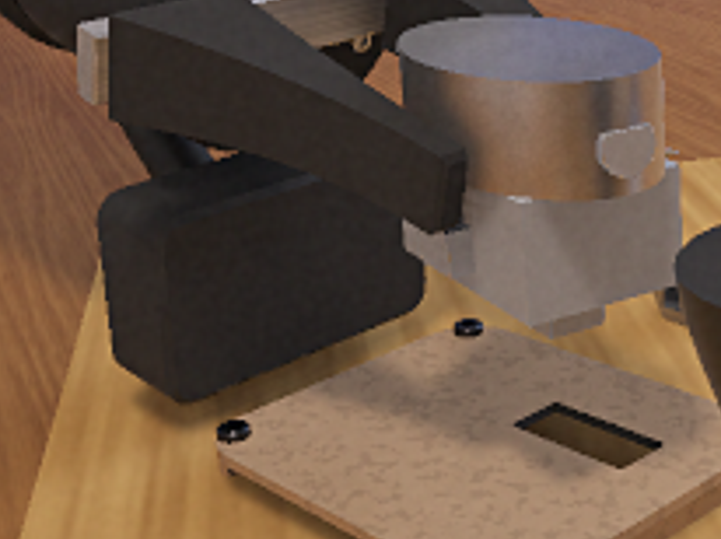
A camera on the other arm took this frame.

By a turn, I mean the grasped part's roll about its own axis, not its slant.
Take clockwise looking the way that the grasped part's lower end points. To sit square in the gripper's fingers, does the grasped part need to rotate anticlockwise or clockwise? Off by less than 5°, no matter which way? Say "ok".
anticlockwise
